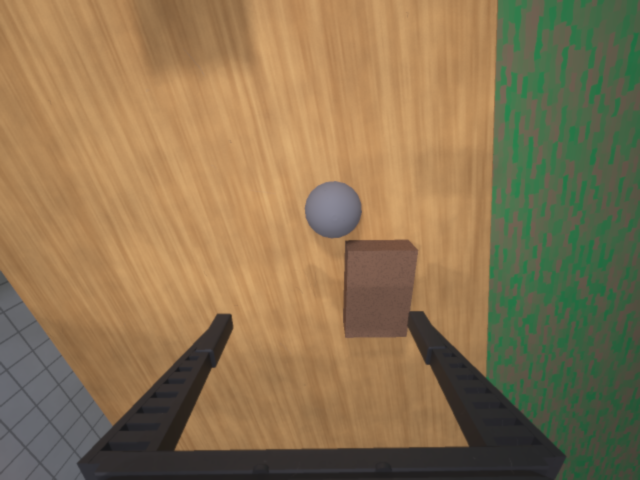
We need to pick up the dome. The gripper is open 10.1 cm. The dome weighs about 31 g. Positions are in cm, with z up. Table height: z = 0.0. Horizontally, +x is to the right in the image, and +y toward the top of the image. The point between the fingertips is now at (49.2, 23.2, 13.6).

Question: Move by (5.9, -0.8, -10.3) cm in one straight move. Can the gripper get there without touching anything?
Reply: Yes
